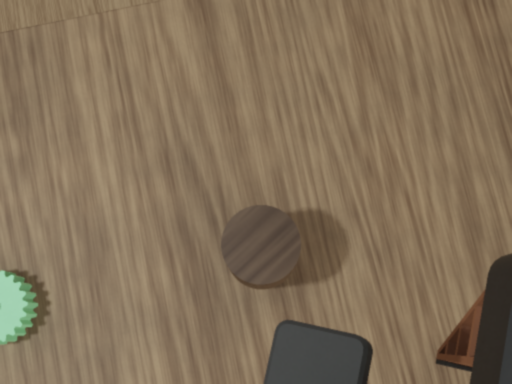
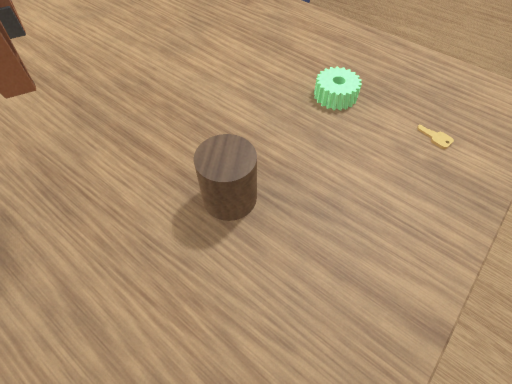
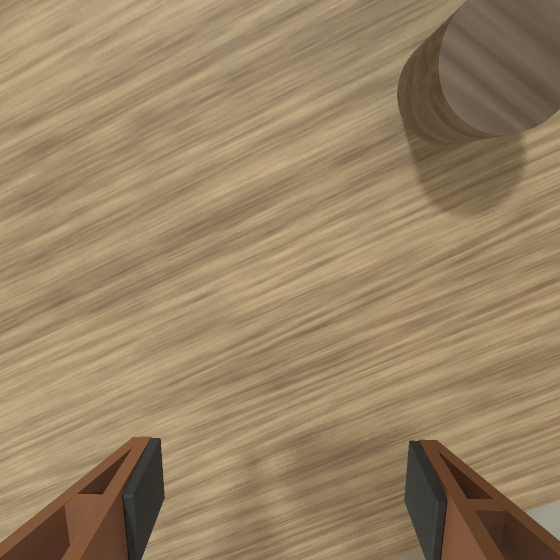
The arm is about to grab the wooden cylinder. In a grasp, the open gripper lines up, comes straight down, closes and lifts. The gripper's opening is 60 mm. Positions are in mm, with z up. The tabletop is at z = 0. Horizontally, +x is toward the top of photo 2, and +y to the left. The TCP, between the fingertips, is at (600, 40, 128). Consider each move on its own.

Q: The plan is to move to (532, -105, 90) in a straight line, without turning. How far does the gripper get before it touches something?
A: All the way

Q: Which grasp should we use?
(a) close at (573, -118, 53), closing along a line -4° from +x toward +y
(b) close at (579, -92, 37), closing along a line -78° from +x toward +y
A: (b)

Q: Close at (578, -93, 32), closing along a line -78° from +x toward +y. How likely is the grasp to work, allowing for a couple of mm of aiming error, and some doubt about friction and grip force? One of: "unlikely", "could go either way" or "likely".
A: likely

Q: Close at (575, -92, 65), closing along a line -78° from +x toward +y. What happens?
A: The fingers miss it, and close on air.

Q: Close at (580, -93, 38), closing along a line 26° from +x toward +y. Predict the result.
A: It's held firmly, and lifts cleanly.

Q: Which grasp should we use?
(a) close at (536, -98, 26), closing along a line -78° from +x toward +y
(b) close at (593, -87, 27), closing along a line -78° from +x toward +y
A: (b)

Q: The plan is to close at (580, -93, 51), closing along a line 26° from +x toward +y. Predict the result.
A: It's held firmly, and lifts cleanly.

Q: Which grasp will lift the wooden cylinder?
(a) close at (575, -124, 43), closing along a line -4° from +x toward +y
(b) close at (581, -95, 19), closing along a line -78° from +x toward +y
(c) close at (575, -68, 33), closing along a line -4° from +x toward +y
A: (b)

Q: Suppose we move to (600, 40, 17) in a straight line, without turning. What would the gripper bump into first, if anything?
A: Nothing

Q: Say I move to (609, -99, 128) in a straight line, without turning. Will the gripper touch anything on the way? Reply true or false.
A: false
